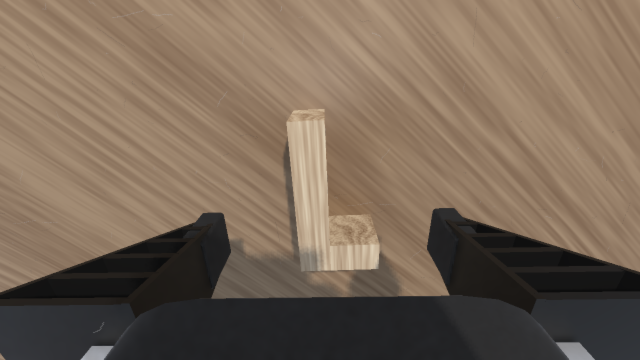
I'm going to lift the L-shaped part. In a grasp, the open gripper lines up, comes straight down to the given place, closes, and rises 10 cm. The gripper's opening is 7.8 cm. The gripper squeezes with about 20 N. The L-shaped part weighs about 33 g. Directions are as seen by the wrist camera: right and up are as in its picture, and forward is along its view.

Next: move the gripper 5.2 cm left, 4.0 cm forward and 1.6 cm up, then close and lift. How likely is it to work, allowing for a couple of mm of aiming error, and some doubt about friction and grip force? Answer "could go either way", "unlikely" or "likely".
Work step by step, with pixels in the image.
Open fingertips: [157, 189] and [302, 186]
Their height above the table: 1.7 cm
Way in: a finger hits the L-shaped part at [317, 212].
Answer: unlikely

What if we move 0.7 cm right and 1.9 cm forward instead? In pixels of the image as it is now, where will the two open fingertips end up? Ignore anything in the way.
[257, 224] and [427, 221]

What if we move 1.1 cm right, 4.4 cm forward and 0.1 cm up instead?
[275, 216] and [417, 213]

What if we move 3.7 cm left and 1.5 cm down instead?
[134, 270] and [333, 267]

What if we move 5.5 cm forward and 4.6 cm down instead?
[259, 293] and [391, 291]

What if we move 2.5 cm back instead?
[199, 249] and [464, 245]

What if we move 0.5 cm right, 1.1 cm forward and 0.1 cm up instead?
[248, 224] and [430, 221]

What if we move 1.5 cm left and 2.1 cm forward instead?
[212, 224] and [379, 221]

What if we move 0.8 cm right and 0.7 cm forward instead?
[252, 230] and [441, 226]
